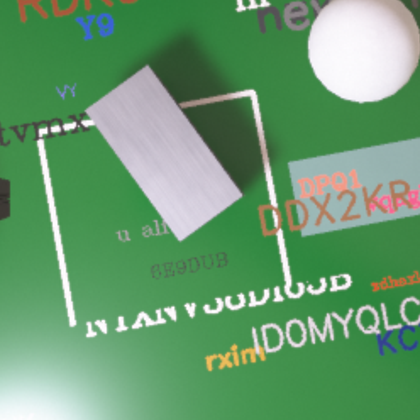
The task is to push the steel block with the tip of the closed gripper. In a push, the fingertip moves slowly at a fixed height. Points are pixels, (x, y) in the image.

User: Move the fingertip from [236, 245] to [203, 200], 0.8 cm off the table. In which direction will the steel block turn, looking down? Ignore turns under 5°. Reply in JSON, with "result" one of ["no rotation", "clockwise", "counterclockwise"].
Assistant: {"result": "no rotation"}
